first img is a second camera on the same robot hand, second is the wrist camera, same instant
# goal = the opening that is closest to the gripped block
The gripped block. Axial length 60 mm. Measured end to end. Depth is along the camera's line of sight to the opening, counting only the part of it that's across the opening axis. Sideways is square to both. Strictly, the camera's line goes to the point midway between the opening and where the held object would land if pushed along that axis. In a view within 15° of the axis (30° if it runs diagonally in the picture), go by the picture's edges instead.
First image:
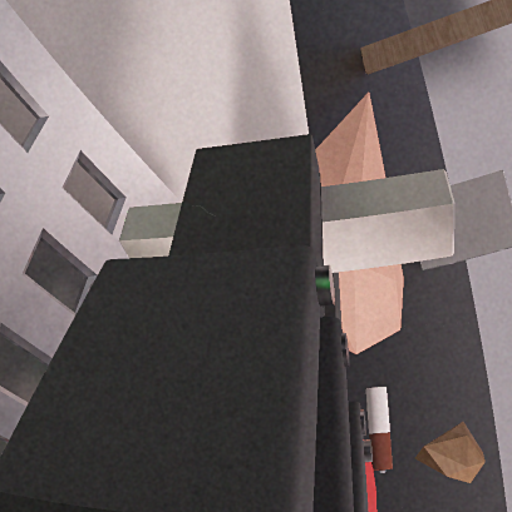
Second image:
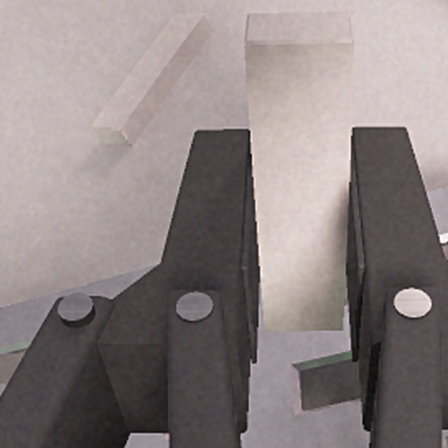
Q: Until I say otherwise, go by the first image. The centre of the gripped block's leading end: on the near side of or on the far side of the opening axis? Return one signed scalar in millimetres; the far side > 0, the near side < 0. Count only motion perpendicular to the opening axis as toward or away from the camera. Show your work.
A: The first image: leading end at (136, 248), opening at (61, 274)
The second image: leading end at (303, 314), opening at (333, 380)
Let g be the gap along the axis, d the offset away from the first image's camera, and s the offset downward in the first image
s ≈ -2.7 mm
In the first image it looks 15.6 mm out along the axis: 0.66 g + 0.75 d + 0.01 s = 15.6
In the second image it looks 1.6 mm across the axis (right is positive): 0.94 d + 0.35 s = 1.6
Solving: g = 20.6 mm, d = 2.7 mm
Answer: 2.7

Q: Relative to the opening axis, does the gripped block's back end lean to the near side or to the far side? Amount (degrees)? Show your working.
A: If it were straight, the gripped block would be seen about 49° from end-on
It's seen about 66° from end-on
Its back end leans 66 - 49 = 17° to the far side, so its leading end points to the near side
Answer: Far side, 17°

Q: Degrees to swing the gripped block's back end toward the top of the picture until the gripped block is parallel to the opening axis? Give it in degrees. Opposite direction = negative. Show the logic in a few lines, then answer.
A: Leading end at (136, 248)
50 mm back along its center line: (394, 221)
If it were straight, that would be at (376, 189)
The difference has a component of 37.0 px toward the bottom of the picture
At about 5.82 px/mm, that's 37.0 / 5.82 = 6.4 mm
Its back end leans asin(6.4 / 50) = 7° that way, so its leading end points toward the top of the picture
Answer: 7

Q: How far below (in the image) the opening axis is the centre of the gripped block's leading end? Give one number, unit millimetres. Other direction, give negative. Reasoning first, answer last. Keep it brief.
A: Leading end at (136, 248), opening at (61, 274)
Gap along the axis ≈ 20.5 mm
Pushed straight in, it lands at (68, 261)
Its miss has a component of 12.2 px toward the top of the picture
Scale that way ≈ 4.59 px/mm
Offset = 12.2 / 4.59 = 2.7 mm
Answer: -2.7
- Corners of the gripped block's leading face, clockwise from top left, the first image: (127, 210), (151, 254), (144, 284), (118, 240)
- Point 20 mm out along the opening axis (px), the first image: (128, 263)
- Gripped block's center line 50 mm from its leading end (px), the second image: (299, 89)
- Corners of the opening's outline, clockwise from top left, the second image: (296, 368), (367, 352), (372, 392), (300, 408)
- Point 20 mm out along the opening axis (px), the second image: (304, 332)
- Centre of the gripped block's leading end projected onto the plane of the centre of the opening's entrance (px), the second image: (333, 364)
